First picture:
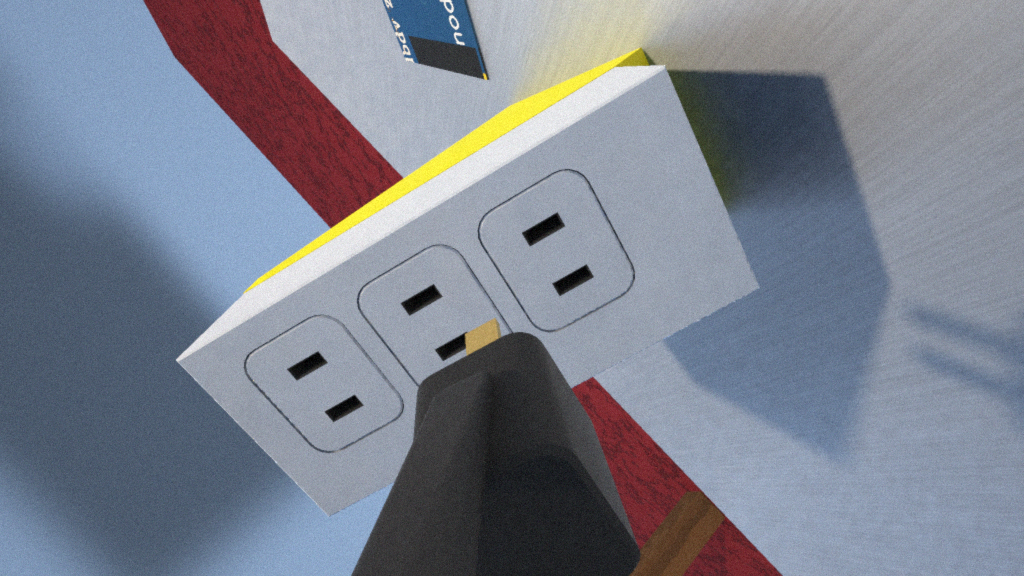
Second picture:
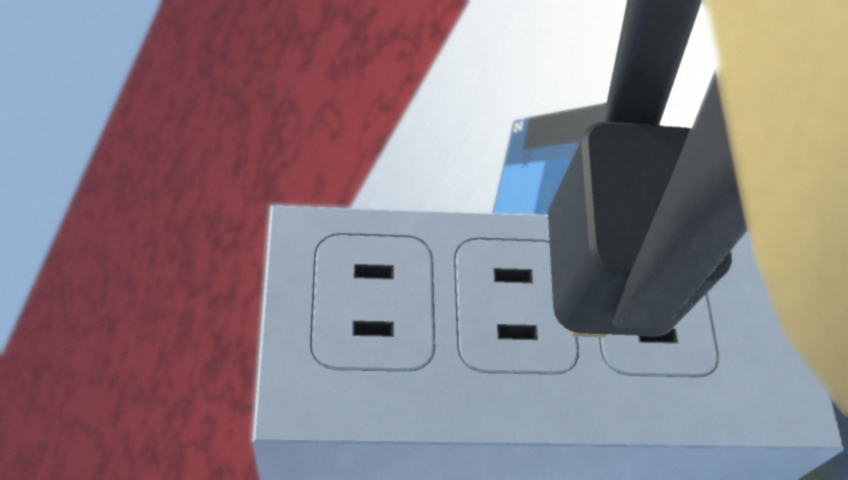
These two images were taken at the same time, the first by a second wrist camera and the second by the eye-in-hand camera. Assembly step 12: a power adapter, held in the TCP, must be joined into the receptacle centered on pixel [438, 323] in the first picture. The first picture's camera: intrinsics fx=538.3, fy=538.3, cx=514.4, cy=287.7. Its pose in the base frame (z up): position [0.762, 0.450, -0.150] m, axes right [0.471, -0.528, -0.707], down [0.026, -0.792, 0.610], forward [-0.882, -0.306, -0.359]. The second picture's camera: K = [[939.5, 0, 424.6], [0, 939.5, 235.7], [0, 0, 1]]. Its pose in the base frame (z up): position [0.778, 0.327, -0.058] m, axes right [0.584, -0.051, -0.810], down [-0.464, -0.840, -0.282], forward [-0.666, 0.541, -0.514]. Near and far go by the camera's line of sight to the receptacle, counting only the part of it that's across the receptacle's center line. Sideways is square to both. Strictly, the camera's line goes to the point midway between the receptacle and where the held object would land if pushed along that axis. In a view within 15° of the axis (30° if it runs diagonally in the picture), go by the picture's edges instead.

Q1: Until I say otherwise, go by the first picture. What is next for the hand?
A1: Swing the power adapter's rear end 2° left and 4° to the near side, pivoting on its tip. Move the power adapter 12 mm left and 1 mm to the far side. Then push it straight in.
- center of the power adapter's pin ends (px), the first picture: (499, 352)
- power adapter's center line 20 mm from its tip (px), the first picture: (510, 422)
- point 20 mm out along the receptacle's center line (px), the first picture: (432, 373)
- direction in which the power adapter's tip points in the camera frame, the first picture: [-0.11, -0.43, 0.90]
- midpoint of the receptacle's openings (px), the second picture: (515, 303)
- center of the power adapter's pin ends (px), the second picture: (585, 301)
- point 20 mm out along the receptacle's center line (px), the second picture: (534, 256)
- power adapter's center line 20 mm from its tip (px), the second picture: (614, 258)
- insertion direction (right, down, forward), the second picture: [-0.09, 0.50, 0.86]
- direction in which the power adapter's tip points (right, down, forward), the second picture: [-0.10, 0.43, 0.90]
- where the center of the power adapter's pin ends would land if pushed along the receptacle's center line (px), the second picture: (568, 331)
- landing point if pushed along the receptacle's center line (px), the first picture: (496, 321)
